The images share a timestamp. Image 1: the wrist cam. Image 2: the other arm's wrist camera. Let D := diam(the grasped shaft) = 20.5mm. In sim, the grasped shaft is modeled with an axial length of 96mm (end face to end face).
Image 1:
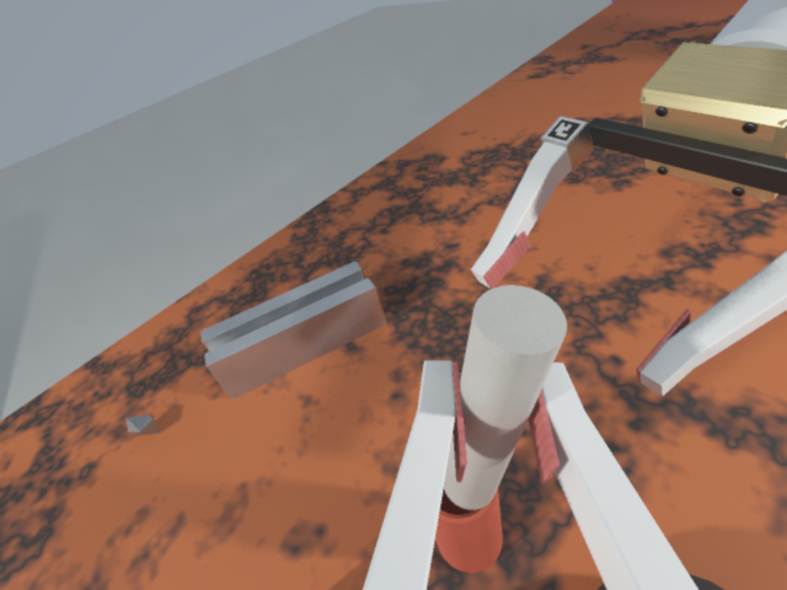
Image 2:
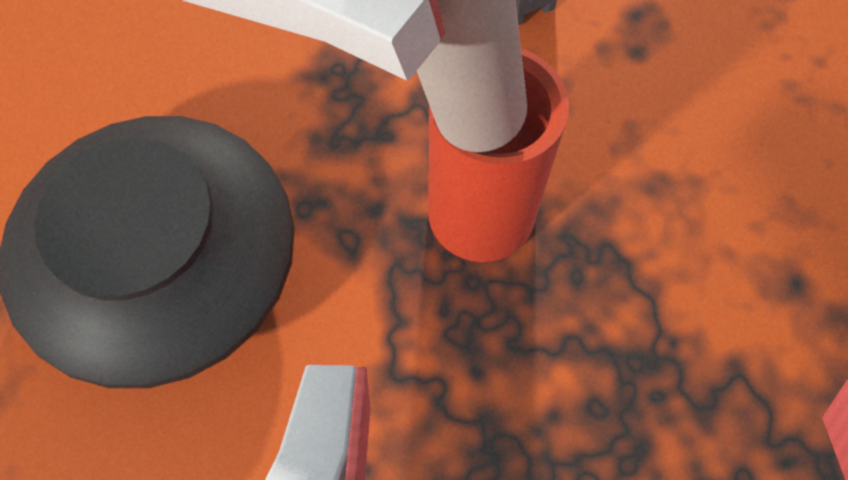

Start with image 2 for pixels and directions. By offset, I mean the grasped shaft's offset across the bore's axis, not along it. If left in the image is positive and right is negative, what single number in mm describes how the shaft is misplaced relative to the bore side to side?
+4 mm
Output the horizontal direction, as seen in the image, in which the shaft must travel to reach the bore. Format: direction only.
right
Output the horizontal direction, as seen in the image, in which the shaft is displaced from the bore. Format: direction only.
left
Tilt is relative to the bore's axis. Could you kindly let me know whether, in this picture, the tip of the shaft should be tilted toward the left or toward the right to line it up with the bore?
The tip should be tilted toward the left.
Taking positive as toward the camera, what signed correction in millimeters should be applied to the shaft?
-4 mm
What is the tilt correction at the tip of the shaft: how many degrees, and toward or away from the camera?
7.8° toward the camera
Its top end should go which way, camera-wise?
Away from the camera.
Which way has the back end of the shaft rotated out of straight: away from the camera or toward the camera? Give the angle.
Toward the camera, 7.8°
